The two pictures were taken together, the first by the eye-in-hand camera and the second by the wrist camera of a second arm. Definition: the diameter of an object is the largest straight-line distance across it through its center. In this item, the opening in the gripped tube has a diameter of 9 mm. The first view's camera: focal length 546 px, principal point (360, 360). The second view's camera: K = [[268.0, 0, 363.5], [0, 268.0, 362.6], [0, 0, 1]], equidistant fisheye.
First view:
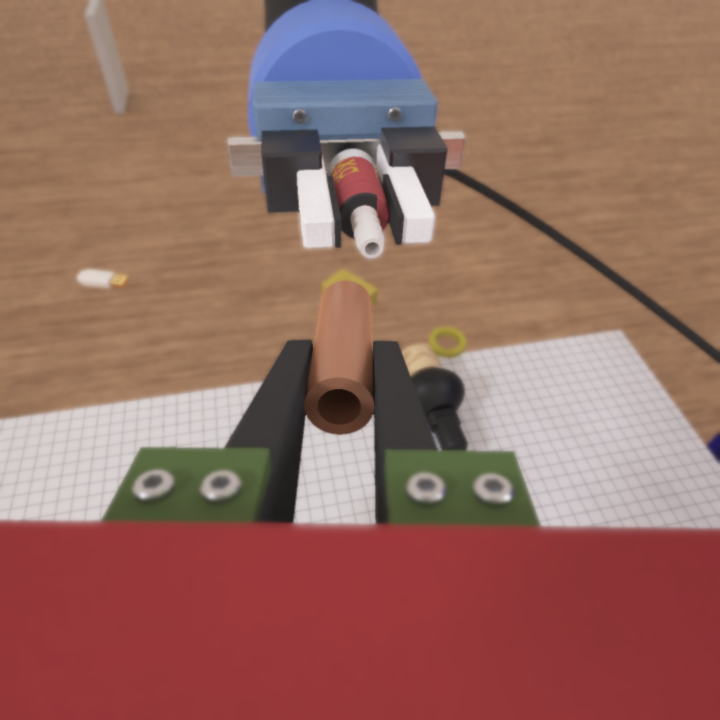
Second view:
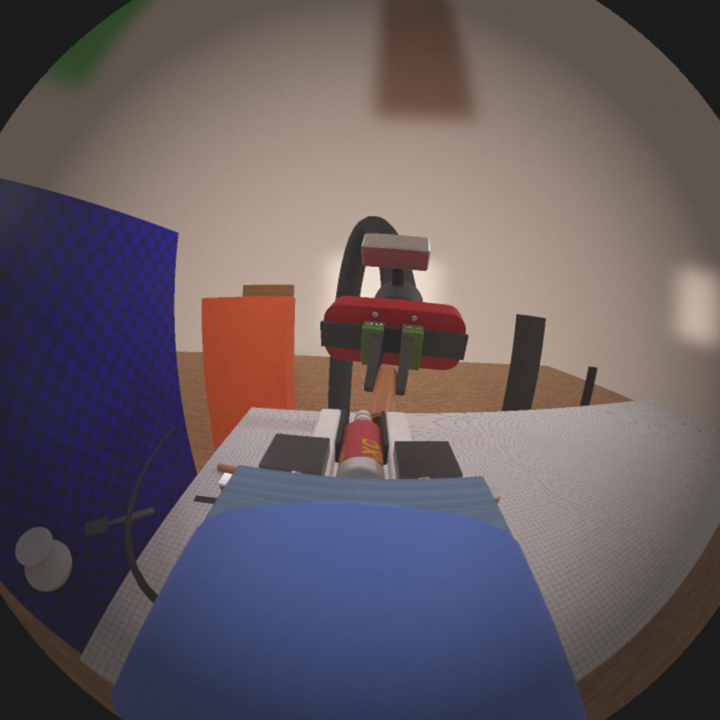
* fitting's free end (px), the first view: (372, 248)
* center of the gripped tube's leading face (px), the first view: (346, 303)
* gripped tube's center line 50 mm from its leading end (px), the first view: (339, 405)
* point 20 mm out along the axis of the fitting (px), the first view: (383, 289)
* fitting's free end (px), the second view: (363, 416)
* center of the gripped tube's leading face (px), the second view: (378, 422)
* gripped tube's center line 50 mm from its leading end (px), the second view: (387, 374)
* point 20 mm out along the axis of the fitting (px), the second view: (364, 399)
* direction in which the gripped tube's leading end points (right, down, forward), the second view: [-0.16, 0.49, -0.85]
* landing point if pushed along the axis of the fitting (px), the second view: (379, 434)
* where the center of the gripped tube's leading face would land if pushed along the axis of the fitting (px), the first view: (341, 279)
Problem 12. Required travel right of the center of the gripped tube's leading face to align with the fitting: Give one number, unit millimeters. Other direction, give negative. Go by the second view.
-8.1
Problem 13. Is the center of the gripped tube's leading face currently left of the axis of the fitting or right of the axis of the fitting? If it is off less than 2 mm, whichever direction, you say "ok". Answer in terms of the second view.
right
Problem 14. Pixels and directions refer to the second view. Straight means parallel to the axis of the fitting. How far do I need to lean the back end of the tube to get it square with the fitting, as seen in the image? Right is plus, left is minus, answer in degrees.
-8.6°
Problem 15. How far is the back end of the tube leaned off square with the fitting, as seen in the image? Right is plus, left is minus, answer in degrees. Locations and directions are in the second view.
8.6°
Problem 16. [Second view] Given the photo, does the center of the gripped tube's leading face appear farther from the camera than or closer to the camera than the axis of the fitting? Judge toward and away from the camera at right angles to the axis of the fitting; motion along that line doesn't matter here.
farther
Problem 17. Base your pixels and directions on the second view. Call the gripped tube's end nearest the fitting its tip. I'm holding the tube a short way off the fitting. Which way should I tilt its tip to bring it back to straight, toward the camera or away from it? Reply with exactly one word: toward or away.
toward
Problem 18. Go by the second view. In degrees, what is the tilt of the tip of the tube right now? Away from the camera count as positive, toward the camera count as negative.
+12.6°
